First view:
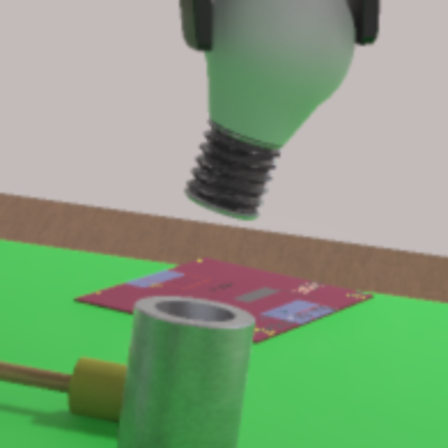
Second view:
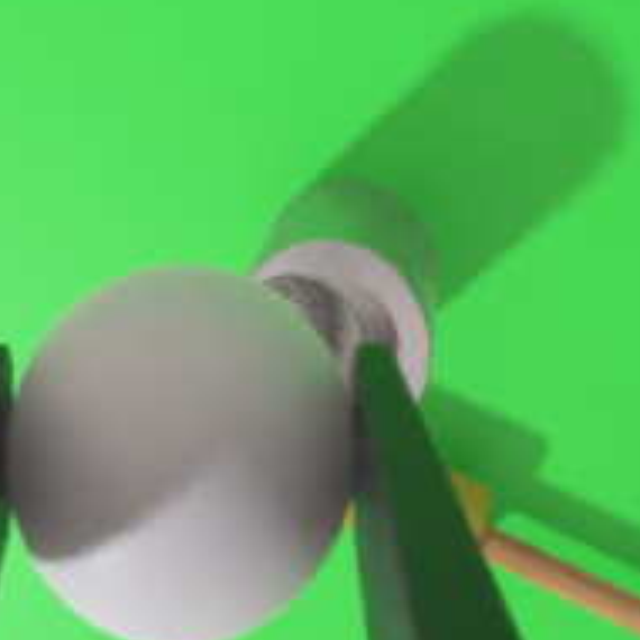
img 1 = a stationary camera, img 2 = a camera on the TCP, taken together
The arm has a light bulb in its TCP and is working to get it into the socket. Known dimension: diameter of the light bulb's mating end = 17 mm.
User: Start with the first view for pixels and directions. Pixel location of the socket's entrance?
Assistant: [195, 311]
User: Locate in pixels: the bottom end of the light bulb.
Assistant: [220, 205]
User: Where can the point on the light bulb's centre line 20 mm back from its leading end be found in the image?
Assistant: [252, 115]
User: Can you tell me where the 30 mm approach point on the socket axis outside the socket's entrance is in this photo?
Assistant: [213, 171]
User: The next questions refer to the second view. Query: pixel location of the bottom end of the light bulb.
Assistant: [301, 347]
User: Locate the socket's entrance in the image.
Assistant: [329, 344]
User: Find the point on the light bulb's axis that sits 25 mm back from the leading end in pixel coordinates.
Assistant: [224, 411]
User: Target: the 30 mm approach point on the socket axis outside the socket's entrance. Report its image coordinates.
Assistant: [303, 439]
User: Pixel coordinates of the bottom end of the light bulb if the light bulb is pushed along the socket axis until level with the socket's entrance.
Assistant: [322, 282]
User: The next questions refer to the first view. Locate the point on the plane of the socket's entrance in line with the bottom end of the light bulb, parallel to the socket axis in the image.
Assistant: [205, 320]
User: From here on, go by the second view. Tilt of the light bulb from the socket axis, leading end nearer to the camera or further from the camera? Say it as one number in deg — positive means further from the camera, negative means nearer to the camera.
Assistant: 1
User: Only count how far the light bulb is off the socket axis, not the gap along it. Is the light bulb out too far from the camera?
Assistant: No
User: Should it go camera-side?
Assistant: No.
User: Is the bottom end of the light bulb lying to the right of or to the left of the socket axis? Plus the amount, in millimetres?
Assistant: 3 mm left
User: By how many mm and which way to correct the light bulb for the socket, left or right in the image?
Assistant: 3 mm right
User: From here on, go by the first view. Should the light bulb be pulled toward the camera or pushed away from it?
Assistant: pushed
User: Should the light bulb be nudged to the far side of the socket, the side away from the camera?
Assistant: Yes
